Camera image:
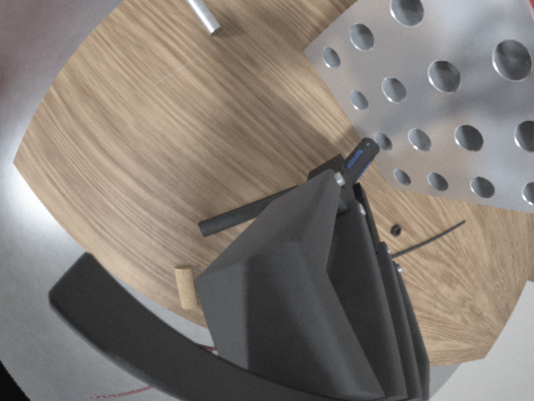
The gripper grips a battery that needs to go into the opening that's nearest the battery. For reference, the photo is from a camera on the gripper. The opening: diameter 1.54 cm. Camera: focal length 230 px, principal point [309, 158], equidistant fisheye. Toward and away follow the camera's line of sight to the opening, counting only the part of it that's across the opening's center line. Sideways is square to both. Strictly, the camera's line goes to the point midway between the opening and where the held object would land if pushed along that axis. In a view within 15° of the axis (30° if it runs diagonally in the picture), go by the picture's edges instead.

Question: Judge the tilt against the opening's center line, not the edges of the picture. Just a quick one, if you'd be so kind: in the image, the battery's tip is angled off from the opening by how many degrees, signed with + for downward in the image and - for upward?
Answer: -6°
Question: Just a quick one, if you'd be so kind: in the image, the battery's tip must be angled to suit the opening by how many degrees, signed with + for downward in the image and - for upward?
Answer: +6°
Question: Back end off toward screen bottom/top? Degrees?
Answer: Toward screen bottom, 6°
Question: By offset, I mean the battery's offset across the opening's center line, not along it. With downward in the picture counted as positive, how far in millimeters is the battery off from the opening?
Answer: -4.0 mm
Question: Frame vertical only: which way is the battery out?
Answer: Toward the top
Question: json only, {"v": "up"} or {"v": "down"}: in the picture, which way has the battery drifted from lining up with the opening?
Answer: {"v": "up"}
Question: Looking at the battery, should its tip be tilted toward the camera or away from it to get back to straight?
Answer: toward
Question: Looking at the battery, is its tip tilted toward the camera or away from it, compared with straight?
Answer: away
